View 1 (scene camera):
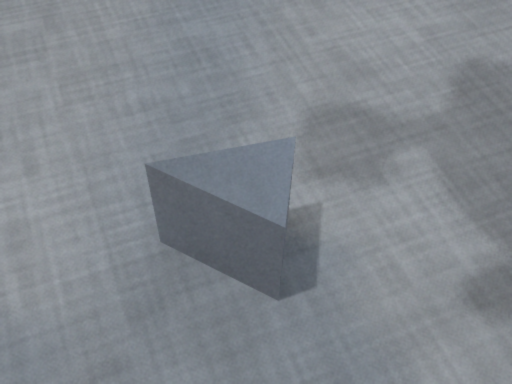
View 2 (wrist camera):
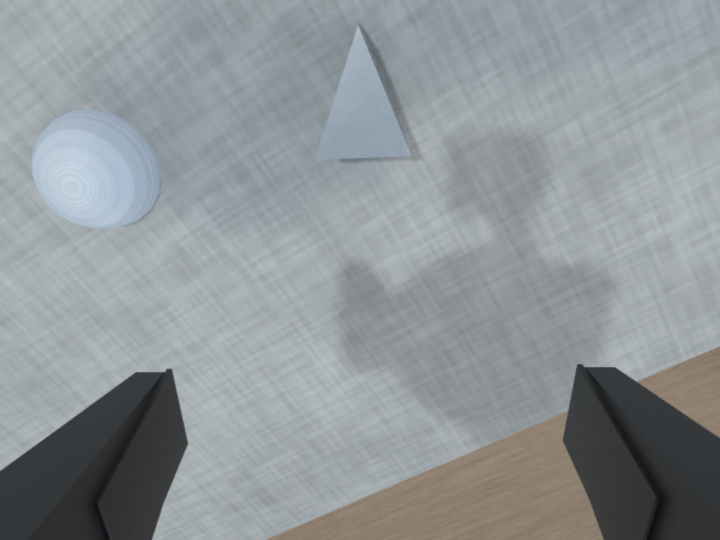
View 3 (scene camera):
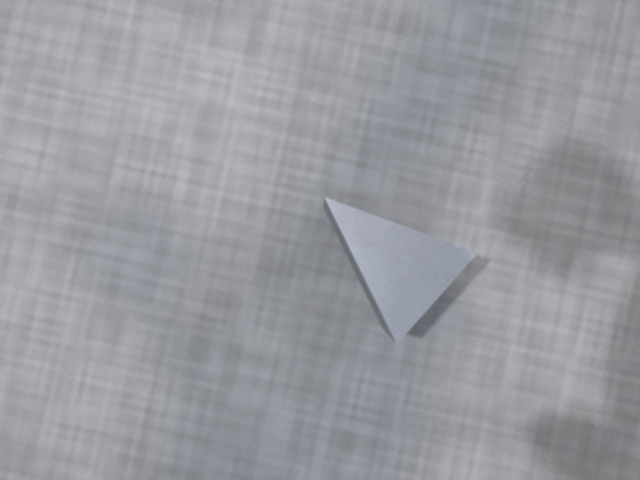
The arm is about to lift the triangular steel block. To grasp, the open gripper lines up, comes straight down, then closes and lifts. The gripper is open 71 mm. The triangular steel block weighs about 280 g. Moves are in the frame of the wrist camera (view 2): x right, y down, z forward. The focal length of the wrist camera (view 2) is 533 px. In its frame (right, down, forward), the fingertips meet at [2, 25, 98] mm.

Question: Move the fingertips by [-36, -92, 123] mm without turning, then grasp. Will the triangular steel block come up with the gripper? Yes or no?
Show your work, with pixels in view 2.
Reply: Open fingertips: [193, 108] and [365, 105]
Their height above the table: 17 mm
Way in: a finger hits the triangular steel block at [366, 92].
Answer: No
